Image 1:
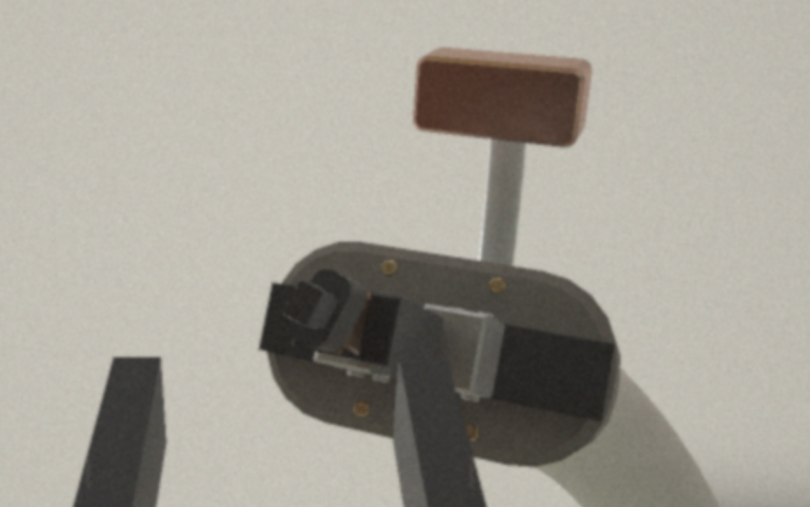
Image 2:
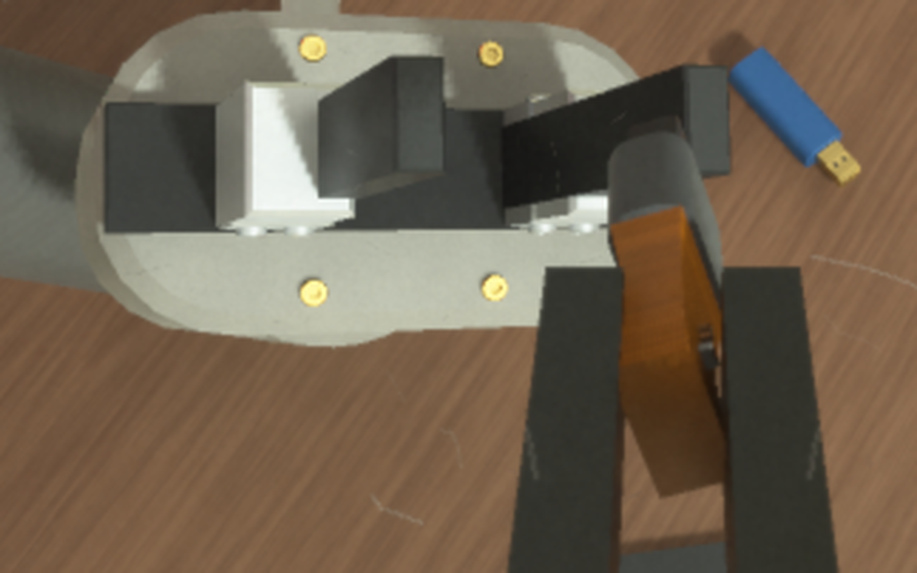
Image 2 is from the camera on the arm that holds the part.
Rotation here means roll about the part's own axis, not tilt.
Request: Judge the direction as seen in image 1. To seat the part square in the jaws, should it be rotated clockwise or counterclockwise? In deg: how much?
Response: 17 deg counterclockwise
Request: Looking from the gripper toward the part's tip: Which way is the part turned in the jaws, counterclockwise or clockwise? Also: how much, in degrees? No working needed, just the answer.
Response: 17 deg counterclockwise
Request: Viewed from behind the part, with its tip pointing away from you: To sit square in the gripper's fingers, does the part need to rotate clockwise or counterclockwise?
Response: clockwise
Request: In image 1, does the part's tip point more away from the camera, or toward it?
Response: toward
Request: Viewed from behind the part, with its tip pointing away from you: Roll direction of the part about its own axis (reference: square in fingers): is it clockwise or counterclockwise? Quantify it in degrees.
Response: 17 deg counterclockwise
